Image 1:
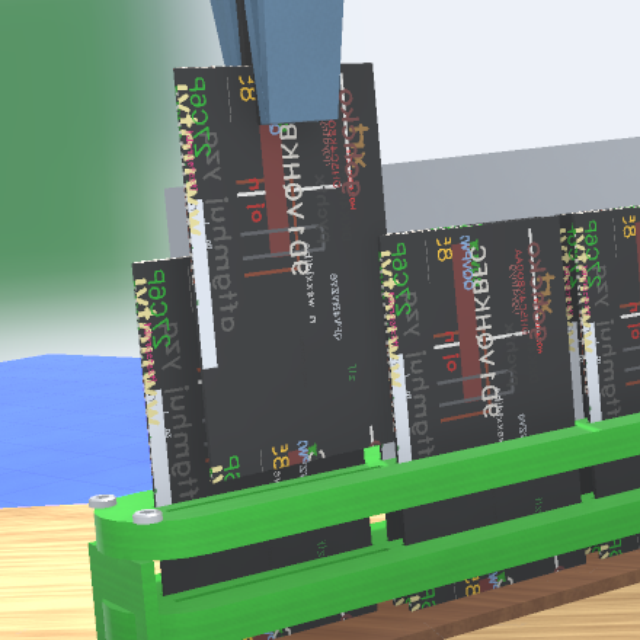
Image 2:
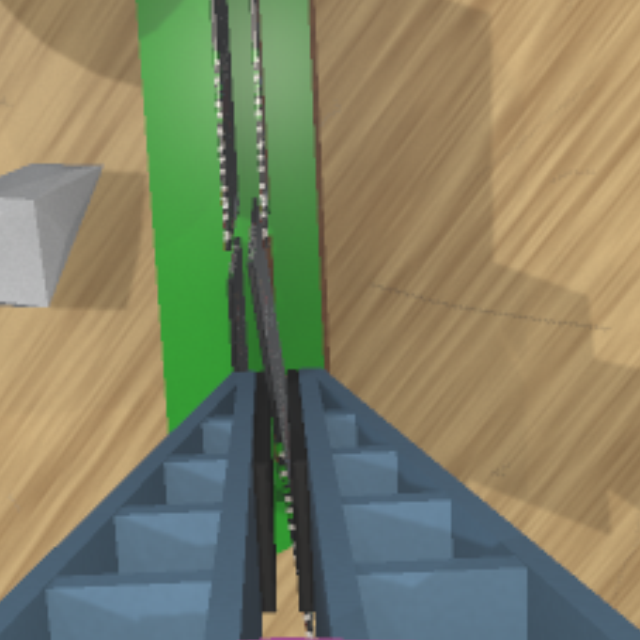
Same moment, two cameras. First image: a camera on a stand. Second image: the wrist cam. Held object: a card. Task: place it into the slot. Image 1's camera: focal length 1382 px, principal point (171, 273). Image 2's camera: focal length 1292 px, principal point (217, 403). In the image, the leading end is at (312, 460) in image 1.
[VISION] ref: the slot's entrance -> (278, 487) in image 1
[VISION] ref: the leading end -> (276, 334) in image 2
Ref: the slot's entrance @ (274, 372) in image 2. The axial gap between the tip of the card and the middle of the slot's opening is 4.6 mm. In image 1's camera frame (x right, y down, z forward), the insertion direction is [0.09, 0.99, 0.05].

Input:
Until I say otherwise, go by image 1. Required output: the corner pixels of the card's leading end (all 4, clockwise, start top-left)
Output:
(216, 482), (397, 440), (399, 440), (218, 482)
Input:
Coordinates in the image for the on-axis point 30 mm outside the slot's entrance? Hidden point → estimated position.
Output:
(266, 349)
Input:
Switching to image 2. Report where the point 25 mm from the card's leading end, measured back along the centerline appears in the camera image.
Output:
(278, 363)
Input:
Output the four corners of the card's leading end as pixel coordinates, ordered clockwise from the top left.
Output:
(253, 205), (258, 204), (298, 457), (294, 458)
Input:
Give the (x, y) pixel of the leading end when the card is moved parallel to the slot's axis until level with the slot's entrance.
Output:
(276, 329)
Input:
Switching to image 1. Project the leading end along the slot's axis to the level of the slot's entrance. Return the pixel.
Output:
(314, 481)
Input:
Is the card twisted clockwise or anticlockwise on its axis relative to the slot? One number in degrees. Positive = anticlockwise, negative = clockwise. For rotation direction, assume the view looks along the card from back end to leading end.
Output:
6
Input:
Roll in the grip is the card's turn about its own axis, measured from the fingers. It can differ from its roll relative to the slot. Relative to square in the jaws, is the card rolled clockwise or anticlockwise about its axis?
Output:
Anticlockwise
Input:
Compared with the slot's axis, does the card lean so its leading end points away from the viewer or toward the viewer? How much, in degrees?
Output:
0 deg
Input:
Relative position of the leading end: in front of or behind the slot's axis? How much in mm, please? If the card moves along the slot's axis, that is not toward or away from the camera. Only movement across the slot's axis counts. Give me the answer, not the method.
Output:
Behind, 3.8 mm
